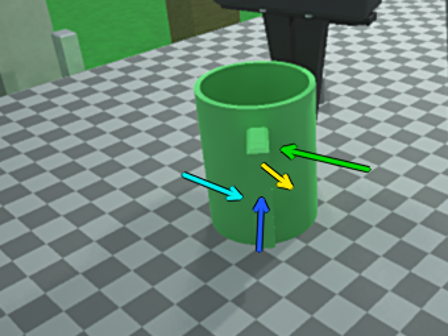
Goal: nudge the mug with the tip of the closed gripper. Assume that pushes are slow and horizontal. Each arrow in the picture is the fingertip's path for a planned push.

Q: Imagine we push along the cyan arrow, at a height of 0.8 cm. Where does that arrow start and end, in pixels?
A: From [184, 174] to [240, 197]

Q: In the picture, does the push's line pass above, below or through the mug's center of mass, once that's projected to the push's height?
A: Through it

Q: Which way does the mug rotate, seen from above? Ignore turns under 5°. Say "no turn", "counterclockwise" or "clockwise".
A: no turn
